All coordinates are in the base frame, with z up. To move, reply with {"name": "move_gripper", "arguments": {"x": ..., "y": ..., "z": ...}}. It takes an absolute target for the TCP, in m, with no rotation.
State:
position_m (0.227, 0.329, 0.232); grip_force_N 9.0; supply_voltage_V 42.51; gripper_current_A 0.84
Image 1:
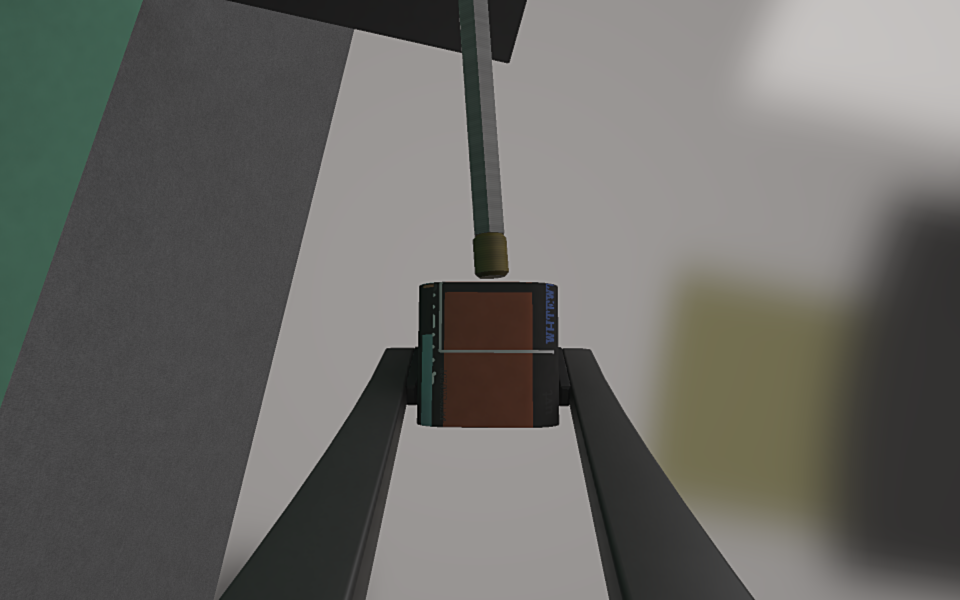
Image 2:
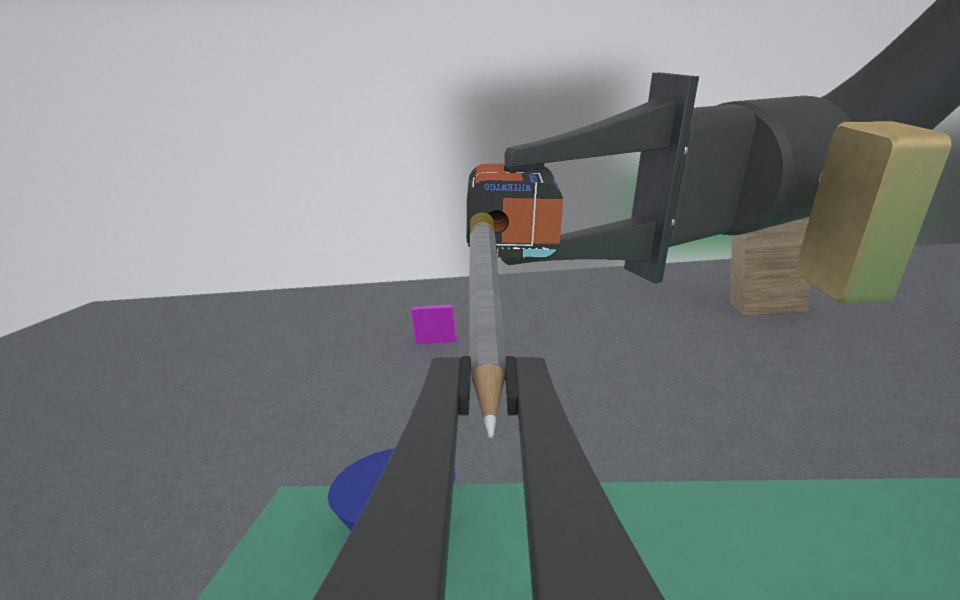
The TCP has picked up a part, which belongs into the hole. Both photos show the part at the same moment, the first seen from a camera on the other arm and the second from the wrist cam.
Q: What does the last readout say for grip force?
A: 9.0 N
